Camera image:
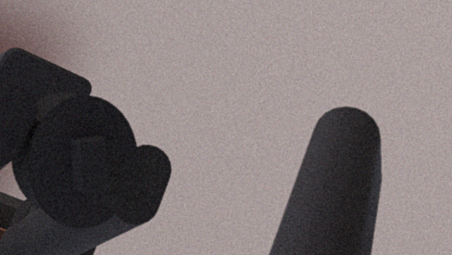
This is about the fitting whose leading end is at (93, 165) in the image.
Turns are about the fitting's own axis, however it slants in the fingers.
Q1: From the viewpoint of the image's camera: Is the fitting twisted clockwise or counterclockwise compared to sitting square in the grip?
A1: Counterclockwise
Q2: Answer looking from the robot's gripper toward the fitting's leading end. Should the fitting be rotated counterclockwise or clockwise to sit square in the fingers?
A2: Counterclockwise
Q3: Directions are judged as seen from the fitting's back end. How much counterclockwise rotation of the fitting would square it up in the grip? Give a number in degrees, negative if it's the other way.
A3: 32
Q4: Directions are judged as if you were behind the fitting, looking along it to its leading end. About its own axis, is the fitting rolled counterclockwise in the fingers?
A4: No
